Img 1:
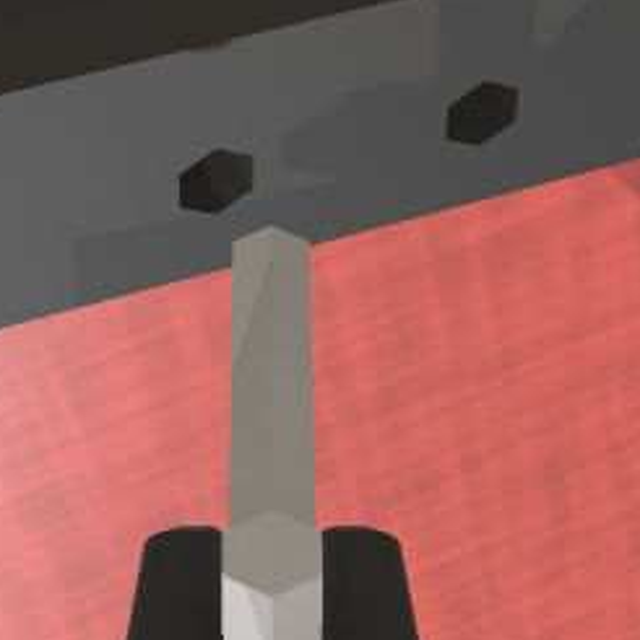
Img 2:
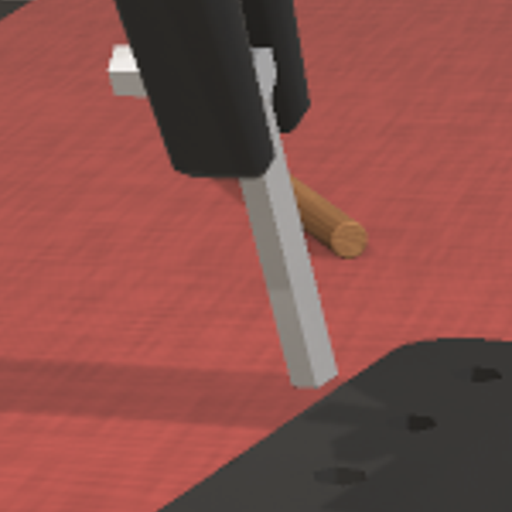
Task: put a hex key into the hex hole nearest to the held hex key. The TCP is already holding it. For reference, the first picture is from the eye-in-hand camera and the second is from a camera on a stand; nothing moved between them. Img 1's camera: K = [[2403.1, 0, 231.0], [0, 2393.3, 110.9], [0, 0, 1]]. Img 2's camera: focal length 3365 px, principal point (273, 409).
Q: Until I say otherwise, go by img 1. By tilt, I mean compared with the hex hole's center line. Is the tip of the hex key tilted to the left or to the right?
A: The tip is tilted to the right.
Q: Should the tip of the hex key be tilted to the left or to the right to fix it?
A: The tip should be tilted to the left.
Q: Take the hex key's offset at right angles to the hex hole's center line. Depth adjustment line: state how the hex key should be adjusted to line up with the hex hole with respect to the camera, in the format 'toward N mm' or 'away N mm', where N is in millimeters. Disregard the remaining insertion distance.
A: away 3 mm
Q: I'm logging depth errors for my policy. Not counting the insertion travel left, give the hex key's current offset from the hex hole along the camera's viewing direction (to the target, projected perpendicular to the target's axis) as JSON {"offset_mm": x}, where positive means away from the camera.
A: {"offset_mm": -3}
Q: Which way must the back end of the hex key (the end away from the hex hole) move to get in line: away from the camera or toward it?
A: Away from the camera
